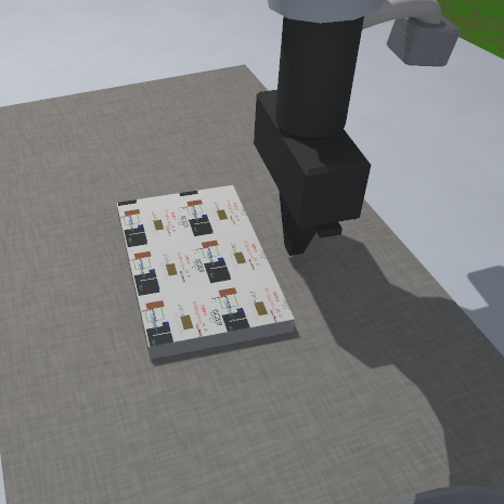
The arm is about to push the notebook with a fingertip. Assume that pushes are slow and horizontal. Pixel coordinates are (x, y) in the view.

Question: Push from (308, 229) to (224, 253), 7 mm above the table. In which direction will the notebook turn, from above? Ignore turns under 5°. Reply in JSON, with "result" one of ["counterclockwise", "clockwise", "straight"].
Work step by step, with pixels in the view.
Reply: In the view, it goes mostly left.
The center of mass is at (196, 261).
The push's line passes through the center of mass.
Pushing left, through the center of mass, slides it with almost no turn.
Answer: {"result": "straight"}
